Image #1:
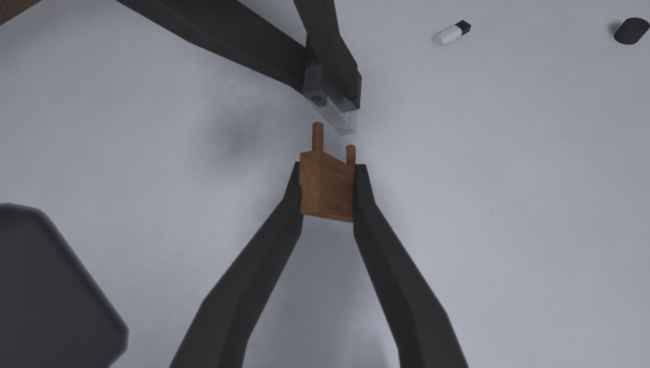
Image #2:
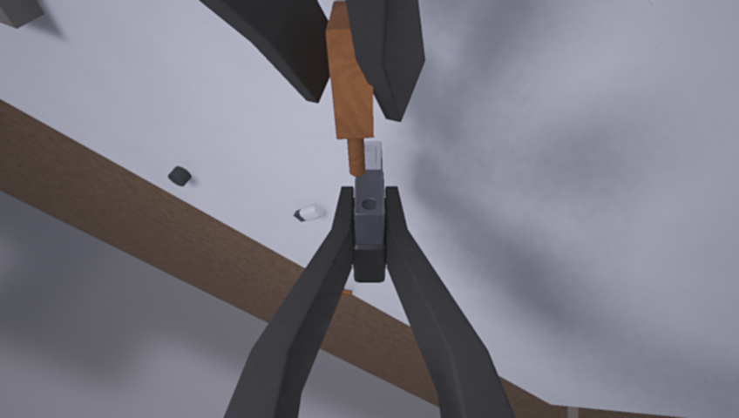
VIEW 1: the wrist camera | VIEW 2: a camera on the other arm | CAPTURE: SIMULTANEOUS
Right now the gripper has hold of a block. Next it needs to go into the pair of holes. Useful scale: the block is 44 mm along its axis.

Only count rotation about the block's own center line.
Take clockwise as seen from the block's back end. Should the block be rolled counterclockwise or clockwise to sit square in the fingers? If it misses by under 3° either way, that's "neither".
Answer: clockwise
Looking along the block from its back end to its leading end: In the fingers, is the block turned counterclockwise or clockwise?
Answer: counterclockwise
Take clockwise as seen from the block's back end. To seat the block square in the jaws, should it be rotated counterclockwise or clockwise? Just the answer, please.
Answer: clockwise
